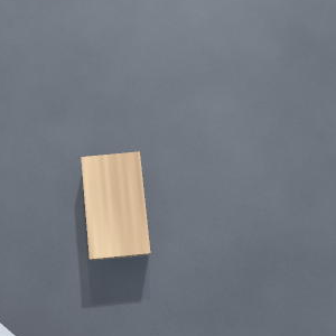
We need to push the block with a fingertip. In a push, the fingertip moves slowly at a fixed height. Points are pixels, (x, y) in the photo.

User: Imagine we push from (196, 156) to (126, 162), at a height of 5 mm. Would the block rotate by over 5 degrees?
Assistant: Yes.
